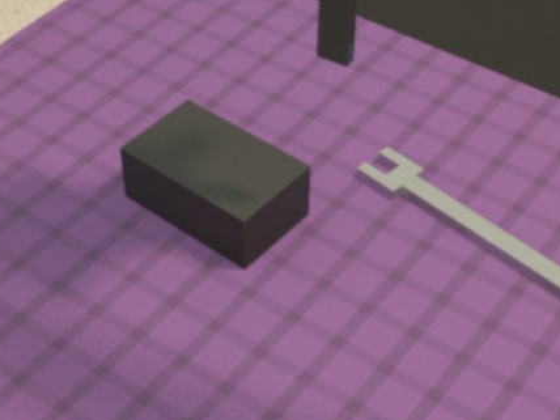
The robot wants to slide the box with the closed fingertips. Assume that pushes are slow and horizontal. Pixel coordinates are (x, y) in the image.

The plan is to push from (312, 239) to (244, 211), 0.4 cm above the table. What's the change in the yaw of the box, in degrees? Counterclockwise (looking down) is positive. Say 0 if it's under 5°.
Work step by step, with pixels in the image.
In the image, it goes mostly left.
The center of mass is at (215, 181). Projected to the push's height, it's at (216, 201).
The push's line passes through the center of mass.
Pushing left, through the center of mass, slides it with almost no turn.
Answer: 0
